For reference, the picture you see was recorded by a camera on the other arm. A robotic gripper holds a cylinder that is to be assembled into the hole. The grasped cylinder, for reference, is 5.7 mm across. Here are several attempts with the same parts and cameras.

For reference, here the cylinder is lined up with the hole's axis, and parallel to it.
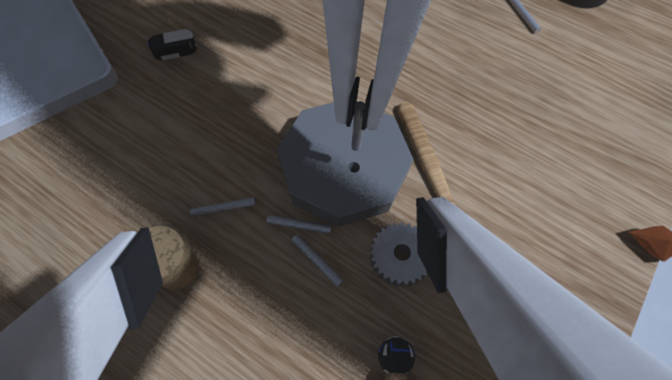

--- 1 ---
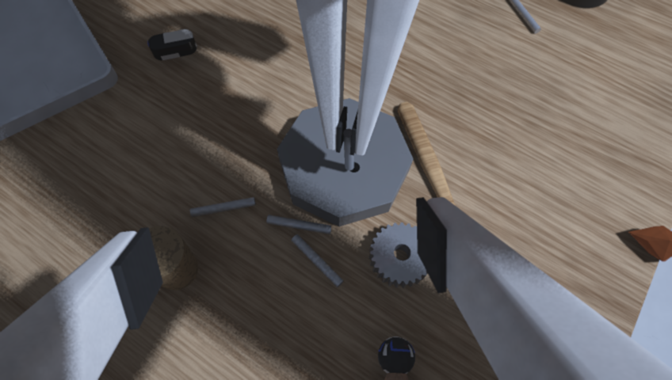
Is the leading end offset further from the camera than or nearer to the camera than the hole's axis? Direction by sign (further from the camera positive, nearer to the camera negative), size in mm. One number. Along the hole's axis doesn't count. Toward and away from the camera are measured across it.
-2
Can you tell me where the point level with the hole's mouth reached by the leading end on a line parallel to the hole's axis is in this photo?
(349, 169)

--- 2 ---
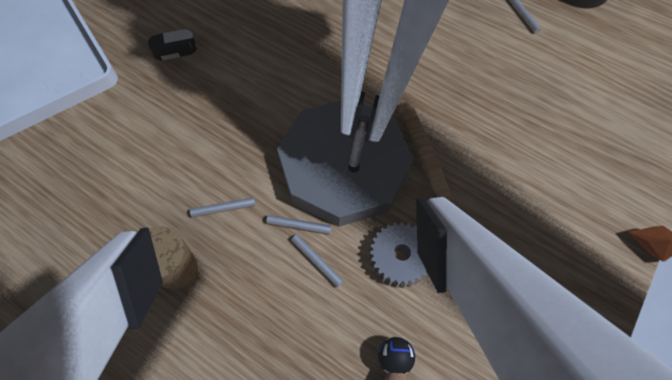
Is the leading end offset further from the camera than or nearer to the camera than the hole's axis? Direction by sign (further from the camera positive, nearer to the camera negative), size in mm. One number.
-3
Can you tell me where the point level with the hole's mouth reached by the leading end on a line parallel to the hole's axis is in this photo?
(352, 171)

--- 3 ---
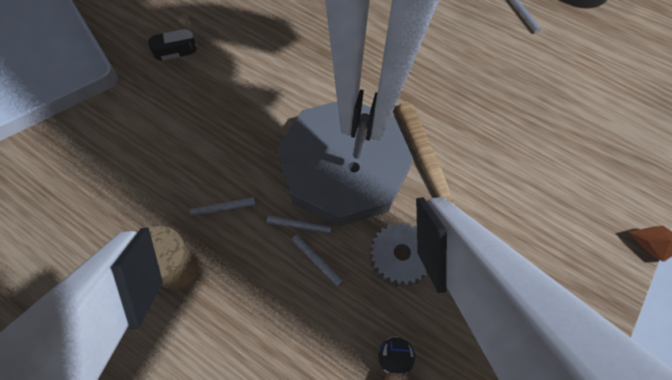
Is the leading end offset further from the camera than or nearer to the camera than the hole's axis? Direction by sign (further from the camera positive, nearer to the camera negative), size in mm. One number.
1
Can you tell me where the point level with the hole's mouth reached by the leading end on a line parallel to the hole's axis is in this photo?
(356, 166)

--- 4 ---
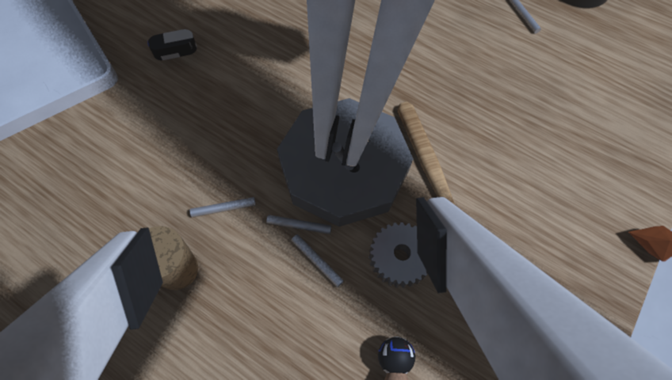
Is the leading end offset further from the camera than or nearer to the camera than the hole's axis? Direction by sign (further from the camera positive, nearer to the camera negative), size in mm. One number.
-3
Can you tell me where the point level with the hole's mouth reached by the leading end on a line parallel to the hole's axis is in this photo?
(349, 171)

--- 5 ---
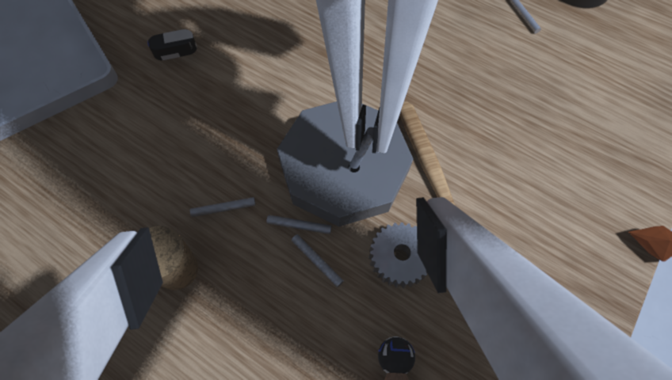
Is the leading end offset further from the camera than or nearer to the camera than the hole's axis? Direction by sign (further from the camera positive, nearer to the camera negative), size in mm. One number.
0
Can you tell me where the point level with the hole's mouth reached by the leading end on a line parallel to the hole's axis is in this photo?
(353, 167)

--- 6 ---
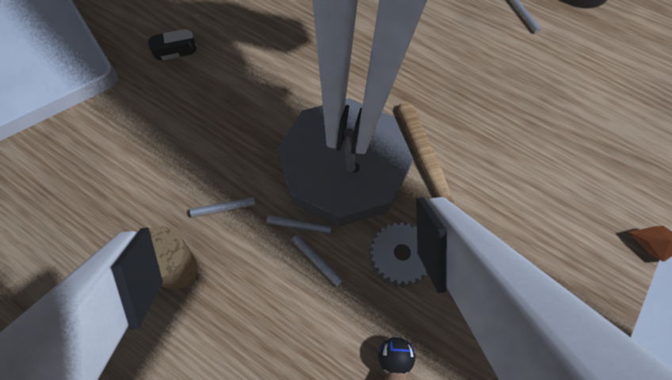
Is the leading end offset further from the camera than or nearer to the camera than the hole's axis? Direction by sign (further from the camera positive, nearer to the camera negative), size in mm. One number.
-3
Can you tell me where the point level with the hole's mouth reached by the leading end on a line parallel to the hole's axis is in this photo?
(350, 171)

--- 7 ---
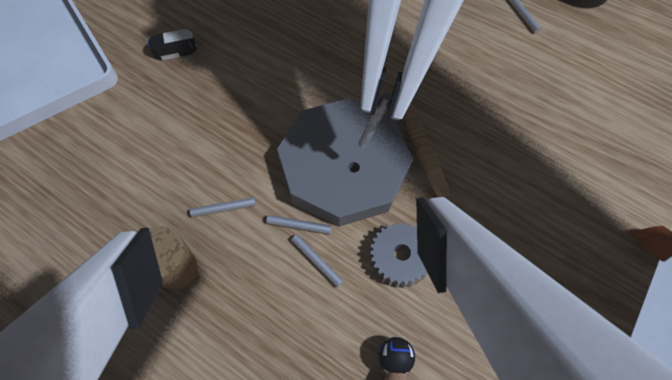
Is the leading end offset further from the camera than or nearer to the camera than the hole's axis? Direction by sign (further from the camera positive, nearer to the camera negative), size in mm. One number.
3
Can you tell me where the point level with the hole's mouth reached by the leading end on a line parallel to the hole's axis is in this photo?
(360, 164)
